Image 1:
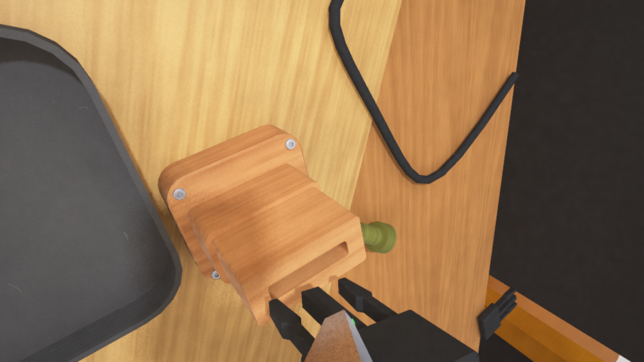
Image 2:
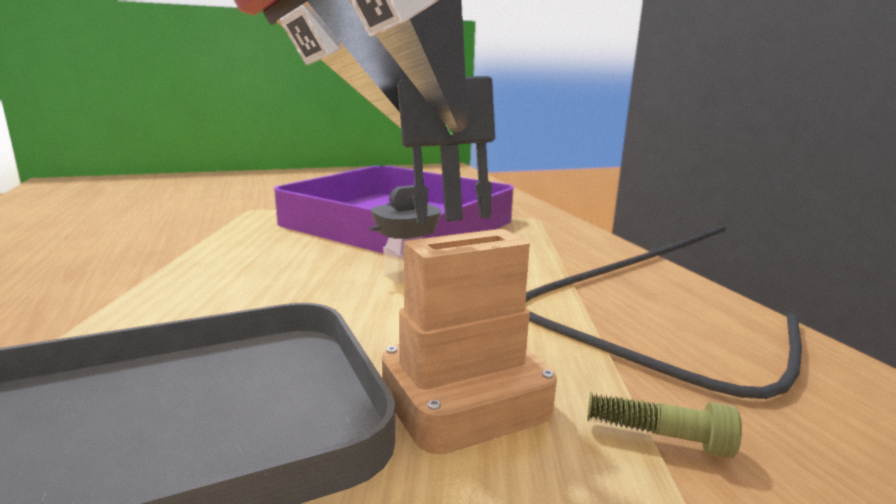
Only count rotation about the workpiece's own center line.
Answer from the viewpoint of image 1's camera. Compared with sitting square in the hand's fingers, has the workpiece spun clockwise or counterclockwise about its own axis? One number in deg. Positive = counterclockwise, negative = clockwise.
-31.9

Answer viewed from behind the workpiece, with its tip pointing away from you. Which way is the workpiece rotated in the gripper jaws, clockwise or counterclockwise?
clockwise
